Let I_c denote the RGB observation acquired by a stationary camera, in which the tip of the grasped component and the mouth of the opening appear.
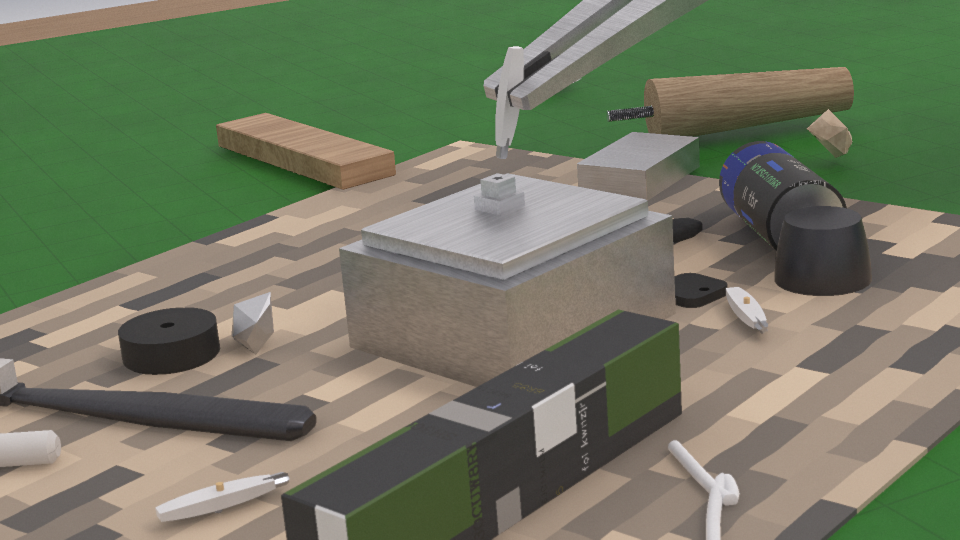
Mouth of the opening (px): (497, 178)
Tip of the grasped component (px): (501, 158)
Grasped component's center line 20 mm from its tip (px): (508, 102)
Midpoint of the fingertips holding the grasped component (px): (503, 97)
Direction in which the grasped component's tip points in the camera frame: [-0.12, 0.94, 0.32]
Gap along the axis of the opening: 8 mm
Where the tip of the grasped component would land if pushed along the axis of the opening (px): (503, 180)
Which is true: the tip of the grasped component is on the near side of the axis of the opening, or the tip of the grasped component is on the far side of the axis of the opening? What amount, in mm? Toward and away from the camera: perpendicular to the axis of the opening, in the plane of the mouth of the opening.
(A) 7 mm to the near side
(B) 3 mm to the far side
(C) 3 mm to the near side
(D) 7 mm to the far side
C
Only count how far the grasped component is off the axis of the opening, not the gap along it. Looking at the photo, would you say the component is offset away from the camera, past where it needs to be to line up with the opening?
No
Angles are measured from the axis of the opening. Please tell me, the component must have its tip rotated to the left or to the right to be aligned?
To the right.
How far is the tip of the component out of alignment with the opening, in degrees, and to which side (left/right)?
11 degrees, left
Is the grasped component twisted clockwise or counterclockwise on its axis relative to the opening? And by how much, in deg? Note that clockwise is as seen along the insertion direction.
Hard to tell from this view: probably between 19 deg clockwise and 21 deg counterclockwise. I'd look again from closer, or from another side.
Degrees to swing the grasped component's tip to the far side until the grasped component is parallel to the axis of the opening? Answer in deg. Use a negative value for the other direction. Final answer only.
1
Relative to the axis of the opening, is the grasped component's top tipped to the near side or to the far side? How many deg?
1 deg to the far side
